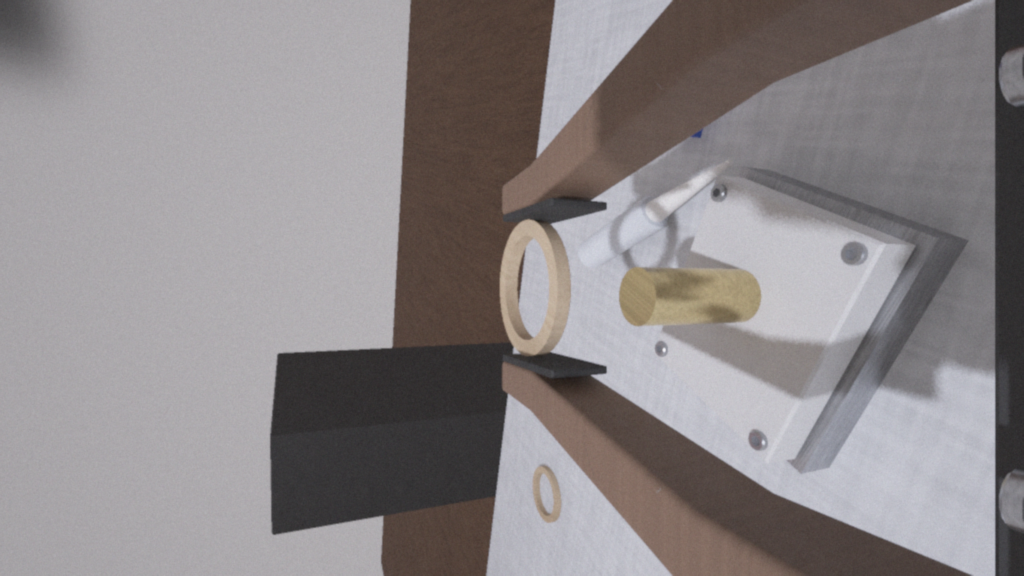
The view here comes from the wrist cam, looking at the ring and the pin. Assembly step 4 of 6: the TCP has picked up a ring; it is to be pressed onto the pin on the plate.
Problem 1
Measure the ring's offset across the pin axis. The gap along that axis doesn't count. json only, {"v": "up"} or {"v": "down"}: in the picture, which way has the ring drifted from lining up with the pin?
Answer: {"v": "up"}

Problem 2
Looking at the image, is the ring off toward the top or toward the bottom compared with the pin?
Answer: It's off toward the top of the image.

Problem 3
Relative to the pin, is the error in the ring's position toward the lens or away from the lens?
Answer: Away from the lens

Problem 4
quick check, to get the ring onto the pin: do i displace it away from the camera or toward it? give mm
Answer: toward the camera, 1.0 mm

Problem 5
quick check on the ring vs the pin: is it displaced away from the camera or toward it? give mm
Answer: away from the camera, 1.0 mm
